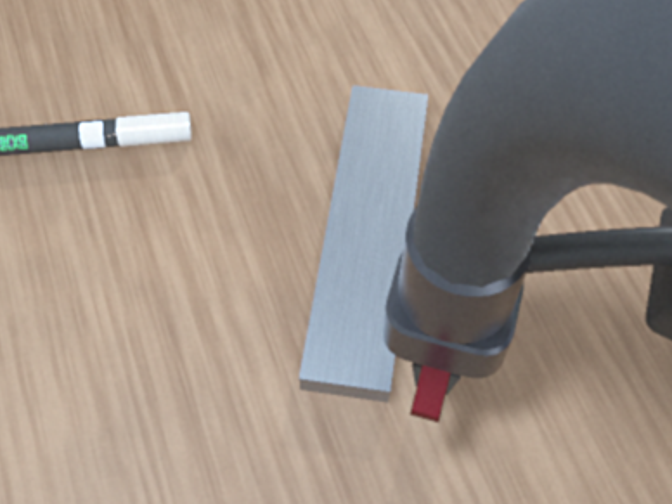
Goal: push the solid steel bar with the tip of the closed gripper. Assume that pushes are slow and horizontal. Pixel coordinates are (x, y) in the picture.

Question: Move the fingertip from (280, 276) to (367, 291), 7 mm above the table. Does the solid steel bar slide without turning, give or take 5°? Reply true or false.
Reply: false
